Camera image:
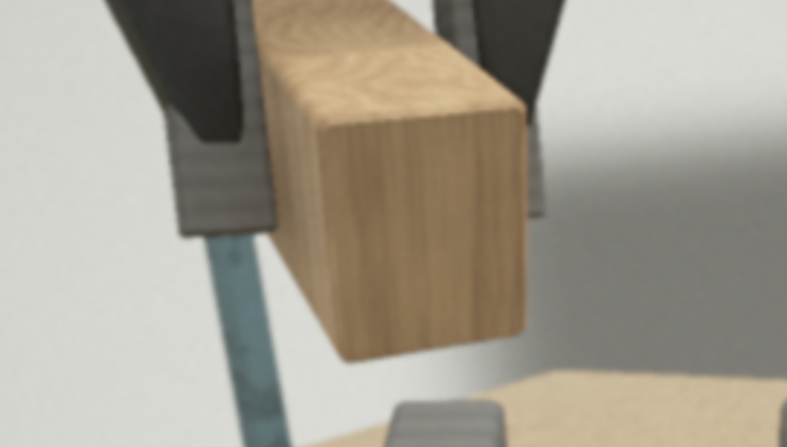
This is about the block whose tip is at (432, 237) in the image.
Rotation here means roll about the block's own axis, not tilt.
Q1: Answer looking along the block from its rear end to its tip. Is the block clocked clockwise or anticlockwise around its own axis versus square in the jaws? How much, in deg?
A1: Clockwise, 4°
